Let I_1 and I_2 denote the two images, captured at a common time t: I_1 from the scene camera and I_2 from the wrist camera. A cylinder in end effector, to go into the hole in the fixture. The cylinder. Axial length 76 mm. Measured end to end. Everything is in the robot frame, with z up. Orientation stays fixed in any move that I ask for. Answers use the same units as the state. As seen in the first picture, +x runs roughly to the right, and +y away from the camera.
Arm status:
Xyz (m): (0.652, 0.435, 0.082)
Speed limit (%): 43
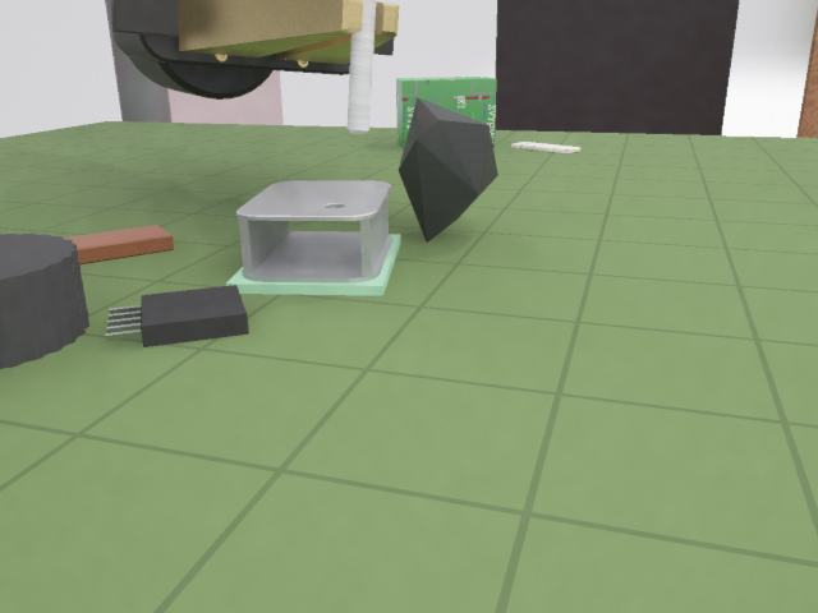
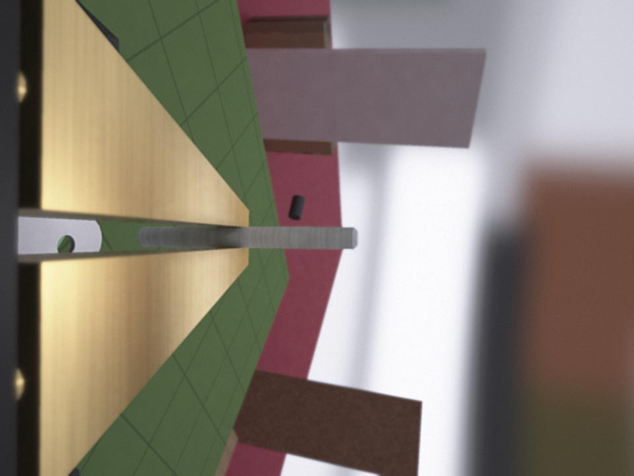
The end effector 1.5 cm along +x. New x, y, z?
(0.667, 0.435, 0.082)
